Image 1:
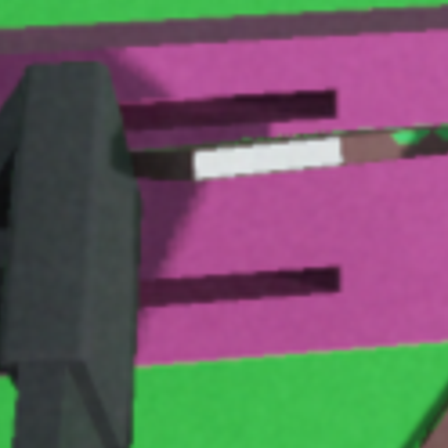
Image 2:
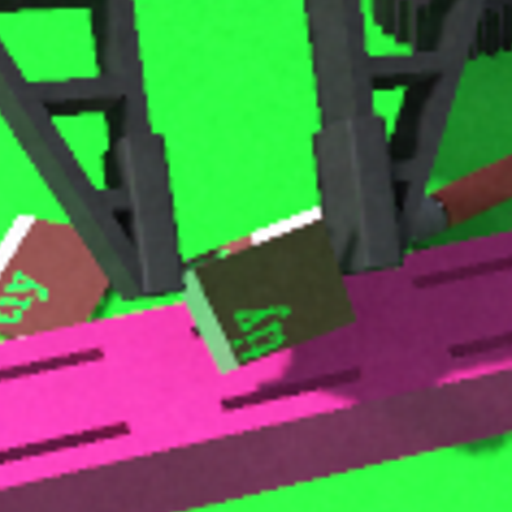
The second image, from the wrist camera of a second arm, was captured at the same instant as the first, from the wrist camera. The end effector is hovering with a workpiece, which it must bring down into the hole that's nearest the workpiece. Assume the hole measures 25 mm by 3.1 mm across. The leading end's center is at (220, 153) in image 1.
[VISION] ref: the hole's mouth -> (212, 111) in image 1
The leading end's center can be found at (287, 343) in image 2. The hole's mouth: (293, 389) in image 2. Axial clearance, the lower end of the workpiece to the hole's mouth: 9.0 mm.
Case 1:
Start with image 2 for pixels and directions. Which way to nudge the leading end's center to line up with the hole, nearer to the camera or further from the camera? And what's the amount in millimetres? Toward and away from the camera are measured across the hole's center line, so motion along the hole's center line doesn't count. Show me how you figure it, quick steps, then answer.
Image 2: leading end at (287, 343), hole at (293, 389)
Image 1: leading end at (220, 153), hole at (212, 111)
Let g be the gap along the axis, d the offset away from image 2's camera, and s the offset to the right in image 2
s ≈ -0.6 mm
In image 2 it looks 7.6 mm out along the axis: 0.71 g + 0.71 d = 7.6
In image 1 it looks 3.9 mm out along the axis: 0.23 g + 0.86 d - 0.45 s = 3.9
Solving: g = 8.9 mm, d = 1.9 mm
Answer: 1.9 mm nearer

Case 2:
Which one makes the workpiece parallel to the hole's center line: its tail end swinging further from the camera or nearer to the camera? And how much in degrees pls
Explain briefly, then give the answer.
Leading end at (287, 343)
30 mm back along its center line: (248, 248)
If it were straight, that would be at (280, 200)
The difference has a component of 37.9 px nearer to the camera
At about 4.29 px/mm, that's 37.9 / 4.29 = 8.8 mm
Its tail end leans asin(8.8 / 30) = 17° that way, so its leading end points further from the camera
Answer: 17 deg further

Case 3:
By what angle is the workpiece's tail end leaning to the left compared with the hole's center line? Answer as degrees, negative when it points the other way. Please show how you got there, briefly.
Leading end at (287, 343)
30 mm back along its center line: (248, 248)
If it were straight, that would be at (280, 200)
The difference has a component of 34.7 px to the left
At about 6.65 px/mm, that's 34.7 / 6.65 = 5.2 mm
Its tail end leans asin(5.2 / 30) = 10° that way, so its leading end points to the right
Answer: 10
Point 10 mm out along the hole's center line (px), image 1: (219, 135)
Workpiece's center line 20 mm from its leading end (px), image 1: (296, 150)
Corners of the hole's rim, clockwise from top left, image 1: (84, 103), (336, 88), (337, 119), (86, 134)
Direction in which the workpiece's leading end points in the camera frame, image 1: [-0.35, -0.07, 0.93]
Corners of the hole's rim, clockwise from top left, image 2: (219, 399), (360, 366), (366, 379), (224, 412)
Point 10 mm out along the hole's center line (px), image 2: (291, 346)
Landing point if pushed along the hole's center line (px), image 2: (289, 381)
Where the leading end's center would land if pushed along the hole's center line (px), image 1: (214, 130)

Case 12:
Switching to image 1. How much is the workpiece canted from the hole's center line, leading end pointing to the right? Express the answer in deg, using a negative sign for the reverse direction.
-14
